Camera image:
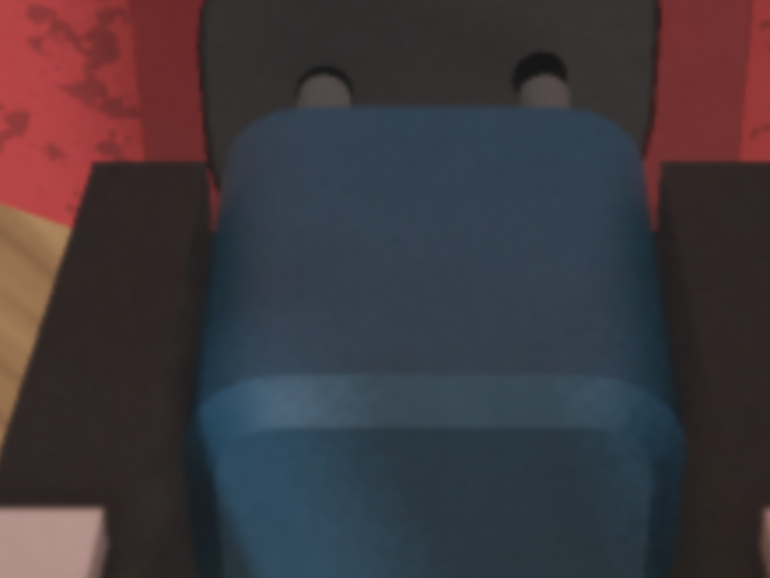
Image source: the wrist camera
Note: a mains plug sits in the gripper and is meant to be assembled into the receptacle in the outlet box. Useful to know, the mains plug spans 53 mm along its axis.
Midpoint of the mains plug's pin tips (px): (434, 93)
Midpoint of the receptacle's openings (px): (432, 84)
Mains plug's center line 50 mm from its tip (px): (434, 505)
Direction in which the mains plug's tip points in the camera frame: [0.00, -0.63, 0.78]
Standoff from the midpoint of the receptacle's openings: 1.7 mm
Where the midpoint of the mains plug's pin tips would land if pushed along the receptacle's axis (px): (431, 84)
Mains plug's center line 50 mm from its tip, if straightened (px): (539, 438)

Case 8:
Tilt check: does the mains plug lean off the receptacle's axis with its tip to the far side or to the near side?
Near side

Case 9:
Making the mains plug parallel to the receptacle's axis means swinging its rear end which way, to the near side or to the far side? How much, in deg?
Near side, 4 deg

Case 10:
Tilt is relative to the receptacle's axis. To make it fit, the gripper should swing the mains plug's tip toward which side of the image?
Left

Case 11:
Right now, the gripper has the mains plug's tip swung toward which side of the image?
Right
